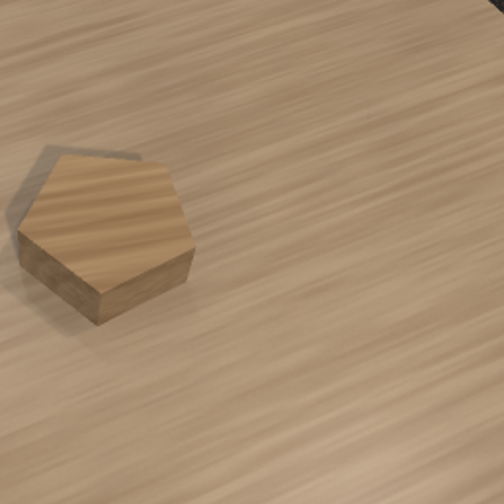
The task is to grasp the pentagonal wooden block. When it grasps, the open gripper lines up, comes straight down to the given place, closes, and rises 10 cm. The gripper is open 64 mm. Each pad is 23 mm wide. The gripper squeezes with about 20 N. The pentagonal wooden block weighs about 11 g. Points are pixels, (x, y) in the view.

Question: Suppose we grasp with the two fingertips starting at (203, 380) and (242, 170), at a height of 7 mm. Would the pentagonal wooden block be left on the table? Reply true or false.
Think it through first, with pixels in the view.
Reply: Way in: clear.
The fingers overlap it by 8 mm from their tips.
They only catch its edge, so the first finger pushes it aside.
Answer: true
